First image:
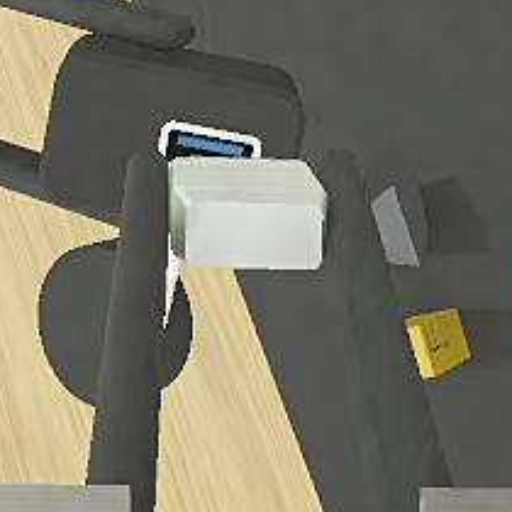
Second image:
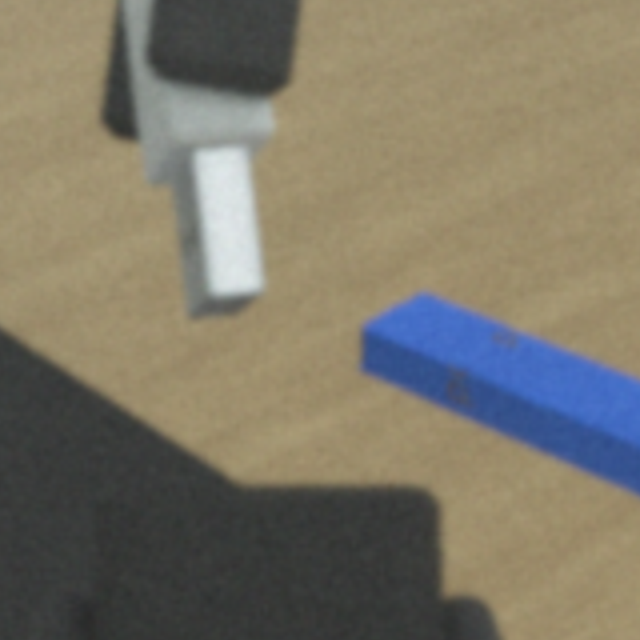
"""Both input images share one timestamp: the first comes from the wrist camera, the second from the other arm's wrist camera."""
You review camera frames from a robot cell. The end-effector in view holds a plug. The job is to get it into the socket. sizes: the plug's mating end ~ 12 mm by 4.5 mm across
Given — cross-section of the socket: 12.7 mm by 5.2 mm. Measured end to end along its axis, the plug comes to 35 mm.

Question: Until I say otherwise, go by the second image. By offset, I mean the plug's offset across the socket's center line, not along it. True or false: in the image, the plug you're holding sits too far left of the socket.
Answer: True

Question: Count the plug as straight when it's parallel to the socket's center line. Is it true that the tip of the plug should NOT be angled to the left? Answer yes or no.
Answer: no

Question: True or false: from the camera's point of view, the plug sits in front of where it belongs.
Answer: False
